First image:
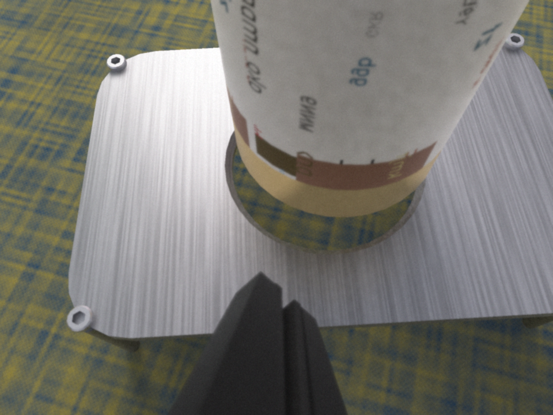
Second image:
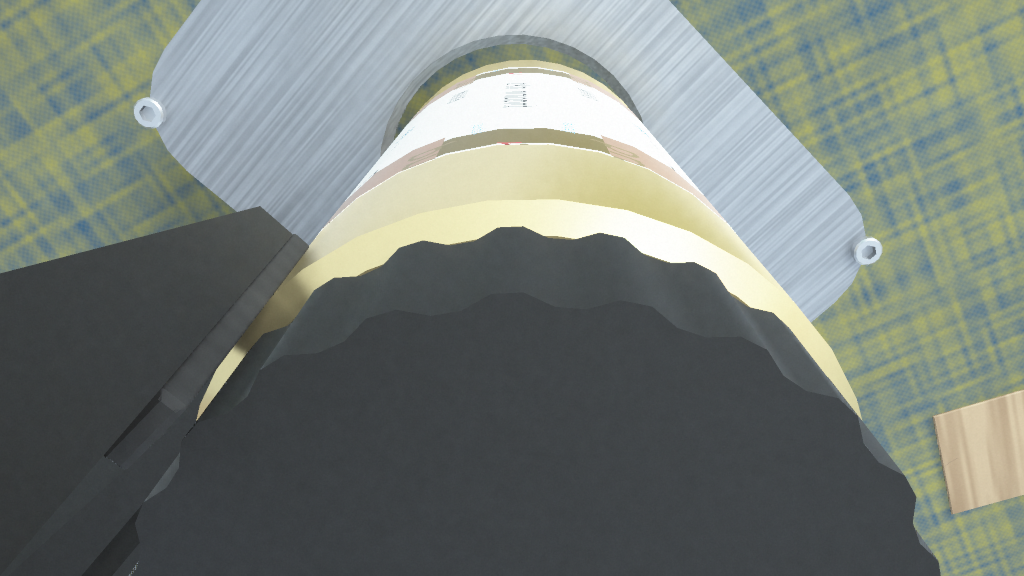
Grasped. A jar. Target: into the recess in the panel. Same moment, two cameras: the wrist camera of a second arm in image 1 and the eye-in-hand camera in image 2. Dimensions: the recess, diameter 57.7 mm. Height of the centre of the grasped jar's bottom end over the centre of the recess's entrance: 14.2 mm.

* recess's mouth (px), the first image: (324, 160)
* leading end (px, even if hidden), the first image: (335, 129)
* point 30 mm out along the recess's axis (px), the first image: (334, 94)
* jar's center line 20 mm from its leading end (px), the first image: (343, 80)
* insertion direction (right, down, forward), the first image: [0.02, 0.44, 0.90]
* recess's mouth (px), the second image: (515, 177)
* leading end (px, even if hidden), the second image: (524, 195)
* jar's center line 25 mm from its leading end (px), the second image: (524, 231)
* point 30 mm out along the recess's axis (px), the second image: (515, 213)
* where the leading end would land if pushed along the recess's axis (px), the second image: (523, 180)
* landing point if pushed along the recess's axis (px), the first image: (330, 157)
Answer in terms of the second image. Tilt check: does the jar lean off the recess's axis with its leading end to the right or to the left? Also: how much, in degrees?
0°
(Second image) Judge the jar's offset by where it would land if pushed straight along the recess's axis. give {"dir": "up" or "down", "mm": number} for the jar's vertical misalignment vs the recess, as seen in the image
{"dir": "down", "mm": 0.7}
